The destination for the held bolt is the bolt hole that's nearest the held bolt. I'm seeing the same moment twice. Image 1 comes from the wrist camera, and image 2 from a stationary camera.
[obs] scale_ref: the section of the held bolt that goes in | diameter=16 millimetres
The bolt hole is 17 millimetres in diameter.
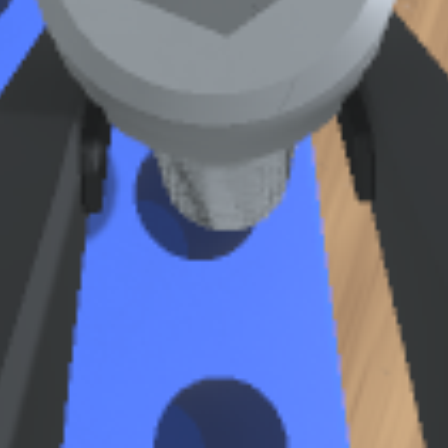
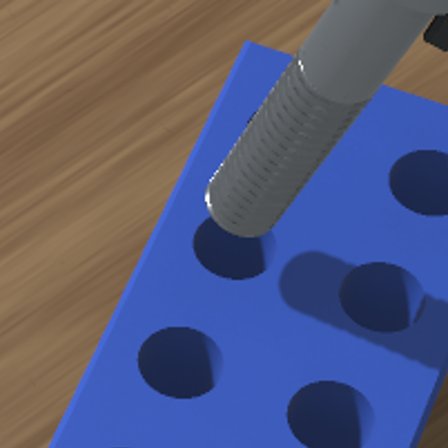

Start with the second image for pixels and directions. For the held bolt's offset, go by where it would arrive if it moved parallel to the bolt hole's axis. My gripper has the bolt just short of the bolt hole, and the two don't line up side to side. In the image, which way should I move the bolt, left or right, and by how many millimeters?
Right, 1.0 mm
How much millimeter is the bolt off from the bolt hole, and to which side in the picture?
1.0 mm to the left
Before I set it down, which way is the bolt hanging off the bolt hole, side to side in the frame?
Left
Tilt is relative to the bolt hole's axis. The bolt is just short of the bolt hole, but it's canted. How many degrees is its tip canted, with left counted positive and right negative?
+12°
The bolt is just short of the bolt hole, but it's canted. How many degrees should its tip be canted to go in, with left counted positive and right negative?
-12°
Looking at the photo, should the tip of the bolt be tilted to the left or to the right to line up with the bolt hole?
To the right.
